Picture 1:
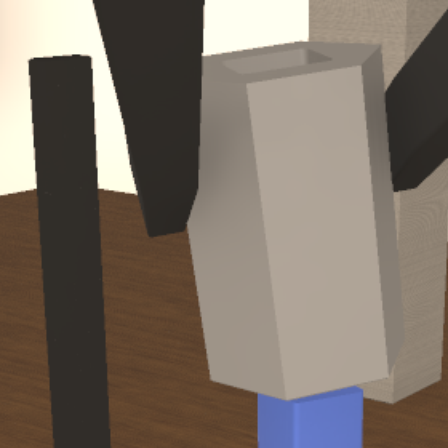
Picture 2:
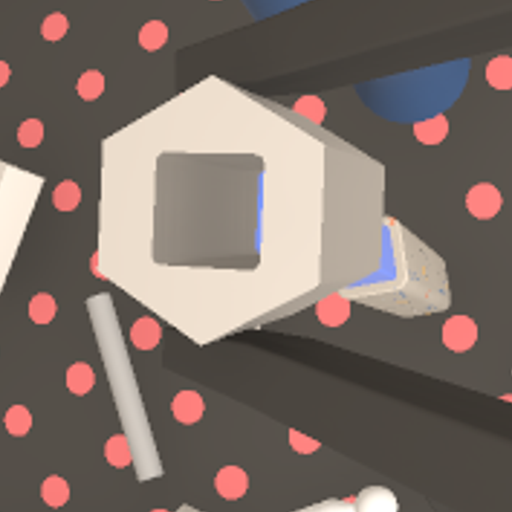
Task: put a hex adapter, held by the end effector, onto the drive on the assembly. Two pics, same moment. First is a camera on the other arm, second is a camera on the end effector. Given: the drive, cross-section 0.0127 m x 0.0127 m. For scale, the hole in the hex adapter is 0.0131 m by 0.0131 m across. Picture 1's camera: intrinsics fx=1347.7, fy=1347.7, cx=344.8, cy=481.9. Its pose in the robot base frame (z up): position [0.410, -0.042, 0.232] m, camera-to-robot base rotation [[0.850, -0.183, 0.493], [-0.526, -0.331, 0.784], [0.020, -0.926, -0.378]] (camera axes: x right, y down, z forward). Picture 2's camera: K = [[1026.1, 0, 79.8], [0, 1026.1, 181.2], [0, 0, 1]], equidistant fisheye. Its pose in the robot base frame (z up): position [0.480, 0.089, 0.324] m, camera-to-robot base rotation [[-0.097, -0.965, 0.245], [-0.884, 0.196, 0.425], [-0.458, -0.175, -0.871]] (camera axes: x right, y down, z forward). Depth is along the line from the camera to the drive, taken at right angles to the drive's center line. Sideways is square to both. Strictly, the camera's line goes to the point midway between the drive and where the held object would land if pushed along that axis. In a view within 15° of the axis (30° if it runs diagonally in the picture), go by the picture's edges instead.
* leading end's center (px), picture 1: (310, 360)
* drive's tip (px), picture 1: (310, 386)
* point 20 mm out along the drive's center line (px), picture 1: (311, 260)
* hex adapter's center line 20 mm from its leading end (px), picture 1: (295, 231)
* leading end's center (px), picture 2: (297, 214)
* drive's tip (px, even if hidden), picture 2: (272, 206)
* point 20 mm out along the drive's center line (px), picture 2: (233, 184)
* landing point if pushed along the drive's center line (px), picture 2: (308, 219)
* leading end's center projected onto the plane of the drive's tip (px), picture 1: (309, 399)
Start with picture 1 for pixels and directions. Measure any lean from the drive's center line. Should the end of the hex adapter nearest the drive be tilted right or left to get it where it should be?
left
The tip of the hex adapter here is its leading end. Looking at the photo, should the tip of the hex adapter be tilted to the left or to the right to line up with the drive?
To the left.
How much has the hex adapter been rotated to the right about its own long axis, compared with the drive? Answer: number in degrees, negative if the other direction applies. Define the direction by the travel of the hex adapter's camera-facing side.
-13
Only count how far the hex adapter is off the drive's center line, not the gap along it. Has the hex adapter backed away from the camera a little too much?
No
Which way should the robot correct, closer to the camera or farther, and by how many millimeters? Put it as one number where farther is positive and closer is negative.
+6.5 mm
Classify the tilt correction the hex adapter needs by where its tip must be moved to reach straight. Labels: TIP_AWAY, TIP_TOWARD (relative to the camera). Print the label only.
TIP_TOWARD
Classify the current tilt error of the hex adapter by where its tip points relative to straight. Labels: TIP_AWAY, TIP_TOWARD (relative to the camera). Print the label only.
TIP_AWAY
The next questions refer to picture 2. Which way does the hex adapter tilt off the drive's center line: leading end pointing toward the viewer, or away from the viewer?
away
